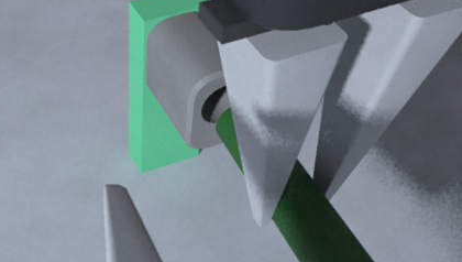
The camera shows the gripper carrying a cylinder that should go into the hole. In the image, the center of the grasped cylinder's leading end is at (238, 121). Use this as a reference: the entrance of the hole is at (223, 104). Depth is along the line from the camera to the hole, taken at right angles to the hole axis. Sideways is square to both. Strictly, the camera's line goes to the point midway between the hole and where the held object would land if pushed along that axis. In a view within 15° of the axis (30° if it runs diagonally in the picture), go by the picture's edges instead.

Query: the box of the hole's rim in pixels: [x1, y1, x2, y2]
[201, 84, 246, 123]

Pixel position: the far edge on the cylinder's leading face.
(248, 134)

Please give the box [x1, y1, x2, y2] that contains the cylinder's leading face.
[215, 102, 261, 139]

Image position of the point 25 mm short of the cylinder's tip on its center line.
(265, 159)

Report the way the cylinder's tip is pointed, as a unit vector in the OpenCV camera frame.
[-0.25, -0.60, 0.76]

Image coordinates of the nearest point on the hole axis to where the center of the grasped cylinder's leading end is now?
(236, 119)

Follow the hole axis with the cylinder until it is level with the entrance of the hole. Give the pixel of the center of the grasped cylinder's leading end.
(226, 105)

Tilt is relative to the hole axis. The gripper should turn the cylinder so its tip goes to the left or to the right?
So the tip goes to the left.

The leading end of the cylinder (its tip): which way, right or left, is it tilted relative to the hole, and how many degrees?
Right, 2°

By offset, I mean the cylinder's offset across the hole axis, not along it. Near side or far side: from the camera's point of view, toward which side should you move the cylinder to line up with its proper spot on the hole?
Near side

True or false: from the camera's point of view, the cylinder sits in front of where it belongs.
False

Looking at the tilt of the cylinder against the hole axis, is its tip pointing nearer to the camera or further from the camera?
Further

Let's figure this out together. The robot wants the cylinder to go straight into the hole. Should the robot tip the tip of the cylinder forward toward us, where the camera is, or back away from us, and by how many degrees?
Forward toward us, 6 degrees.

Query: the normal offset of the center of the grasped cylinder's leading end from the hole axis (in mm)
2
